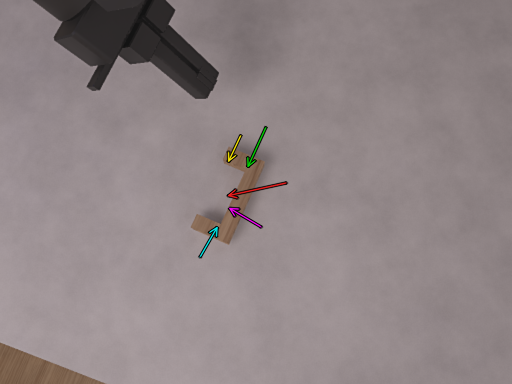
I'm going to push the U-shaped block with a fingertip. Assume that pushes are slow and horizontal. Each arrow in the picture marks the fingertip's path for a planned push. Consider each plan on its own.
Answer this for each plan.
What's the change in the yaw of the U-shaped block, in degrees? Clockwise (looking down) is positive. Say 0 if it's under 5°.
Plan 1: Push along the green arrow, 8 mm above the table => 0
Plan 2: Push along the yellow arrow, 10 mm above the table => -10
